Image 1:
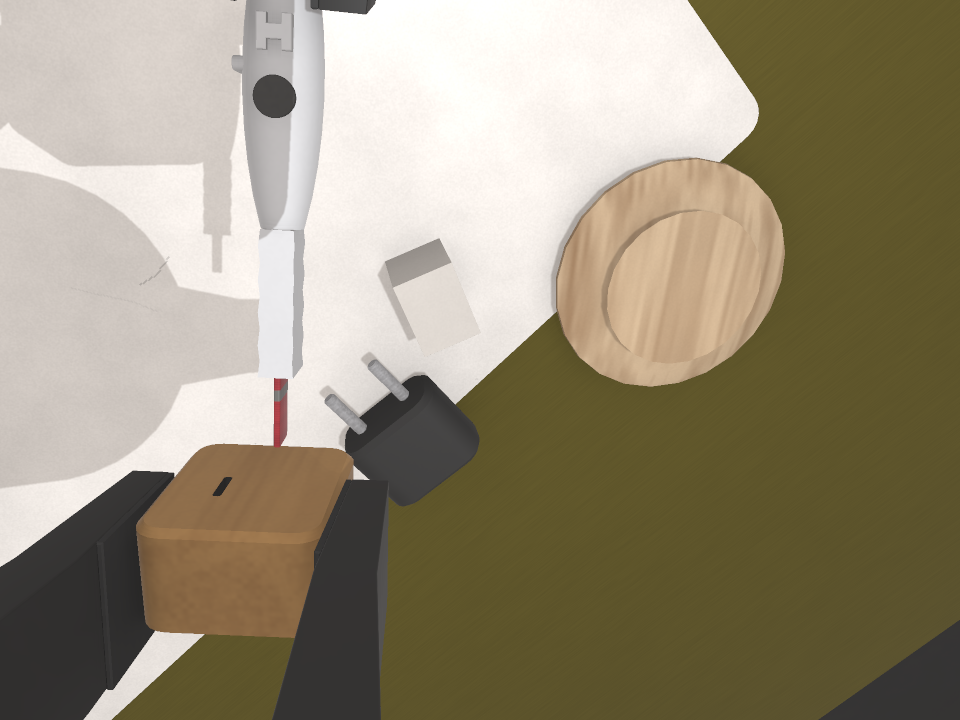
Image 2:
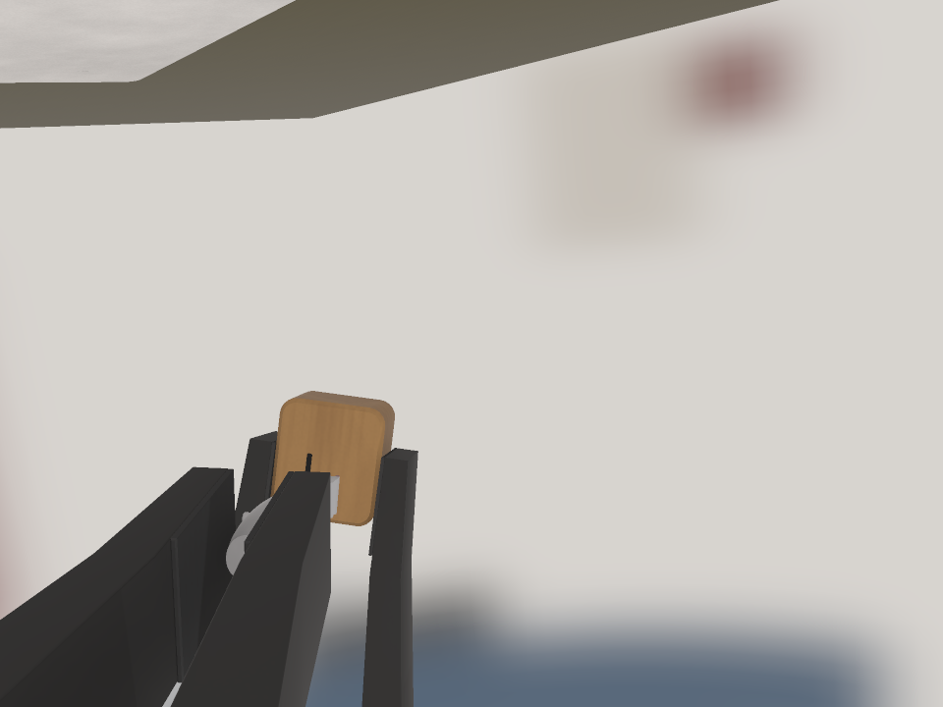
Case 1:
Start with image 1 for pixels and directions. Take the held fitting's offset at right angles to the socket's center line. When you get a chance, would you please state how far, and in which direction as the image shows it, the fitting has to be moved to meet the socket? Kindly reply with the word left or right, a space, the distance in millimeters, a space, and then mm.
left 8.6 mm
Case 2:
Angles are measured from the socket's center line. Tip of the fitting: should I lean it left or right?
Right.
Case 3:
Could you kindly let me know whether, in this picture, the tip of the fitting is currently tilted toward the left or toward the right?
The tip is tilted toward the left.
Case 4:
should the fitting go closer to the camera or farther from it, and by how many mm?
farther from the camera, 4.7 mm
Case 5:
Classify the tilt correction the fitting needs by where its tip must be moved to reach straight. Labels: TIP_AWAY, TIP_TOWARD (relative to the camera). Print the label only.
TIP_AWAY
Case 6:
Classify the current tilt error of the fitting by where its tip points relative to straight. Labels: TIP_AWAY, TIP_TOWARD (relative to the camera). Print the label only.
TIP_TOWARD
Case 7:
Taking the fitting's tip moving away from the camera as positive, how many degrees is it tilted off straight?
-4.5°
